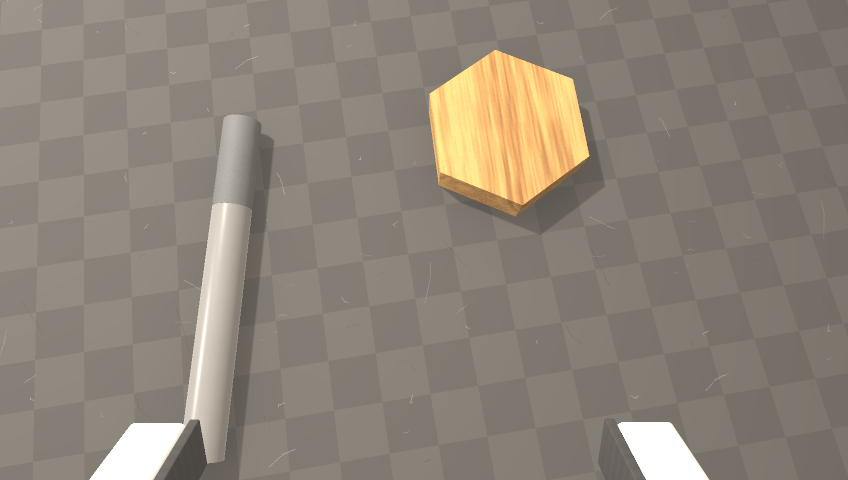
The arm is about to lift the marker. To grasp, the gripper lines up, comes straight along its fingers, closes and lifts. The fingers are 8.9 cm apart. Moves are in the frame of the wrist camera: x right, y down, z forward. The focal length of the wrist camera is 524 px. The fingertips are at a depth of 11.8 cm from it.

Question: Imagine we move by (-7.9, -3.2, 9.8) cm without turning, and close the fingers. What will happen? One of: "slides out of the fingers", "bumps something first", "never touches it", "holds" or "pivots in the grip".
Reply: holds
